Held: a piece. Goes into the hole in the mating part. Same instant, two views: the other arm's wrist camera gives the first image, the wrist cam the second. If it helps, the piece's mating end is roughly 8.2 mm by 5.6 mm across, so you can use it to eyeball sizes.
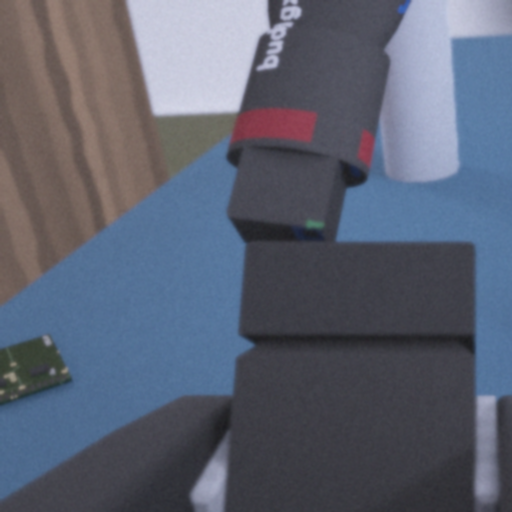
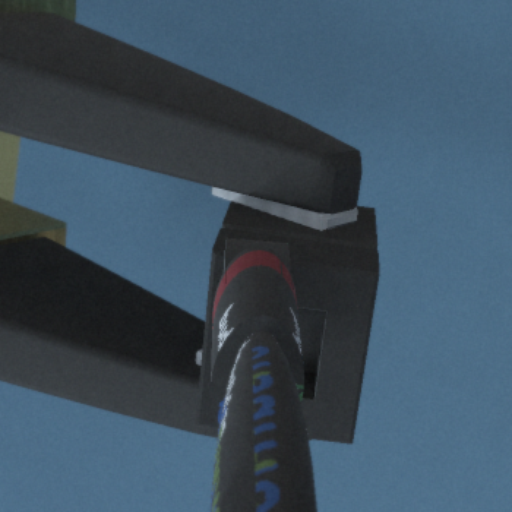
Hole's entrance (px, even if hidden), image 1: (373, 266)
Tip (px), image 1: (281, 236)
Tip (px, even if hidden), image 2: (253, 279)
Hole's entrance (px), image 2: (285, 352)
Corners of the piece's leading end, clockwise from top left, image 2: (227, 238), (286, 243), (278, 318), (221, 314)
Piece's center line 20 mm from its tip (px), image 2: (257, 393)
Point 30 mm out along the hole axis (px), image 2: (262, 507)
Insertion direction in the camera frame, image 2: [-0.04, -0.40, 0.92]
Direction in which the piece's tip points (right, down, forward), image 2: [-0.13, -0.52, 0.85]
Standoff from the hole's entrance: 1.7 mm
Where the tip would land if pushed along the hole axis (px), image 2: (255, 273)
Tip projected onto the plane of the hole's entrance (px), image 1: (279, 255)

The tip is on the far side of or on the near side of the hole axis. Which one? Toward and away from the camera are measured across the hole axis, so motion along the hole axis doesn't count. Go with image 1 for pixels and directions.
Near side

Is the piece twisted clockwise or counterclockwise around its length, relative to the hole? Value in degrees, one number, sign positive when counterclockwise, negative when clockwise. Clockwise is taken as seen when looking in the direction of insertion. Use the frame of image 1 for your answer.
1

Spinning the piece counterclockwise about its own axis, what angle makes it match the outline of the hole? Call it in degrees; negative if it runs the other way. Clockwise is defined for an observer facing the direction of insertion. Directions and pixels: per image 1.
-1

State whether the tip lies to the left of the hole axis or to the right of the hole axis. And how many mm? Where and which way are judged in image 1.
Left, 8.1 mm

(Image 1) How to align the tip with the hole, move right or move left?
Right

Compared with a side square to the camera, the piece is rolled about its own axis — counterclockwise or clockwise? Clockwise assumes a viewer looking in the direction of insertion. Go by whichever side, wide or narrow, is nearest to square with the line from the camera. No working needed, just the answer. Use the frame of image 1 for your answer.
Clockwise

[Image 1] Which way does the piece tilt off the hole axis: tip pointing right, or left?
Left

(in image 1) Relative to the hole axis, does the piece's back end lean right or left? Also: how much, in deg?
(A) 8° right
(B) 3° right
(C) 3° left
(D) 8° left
A

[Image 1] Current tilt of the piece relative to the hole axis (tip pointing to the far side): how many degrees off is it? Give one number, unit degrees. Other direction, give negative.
-5

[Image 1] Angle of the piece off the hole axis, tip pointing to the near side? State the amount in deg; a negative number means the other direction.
5
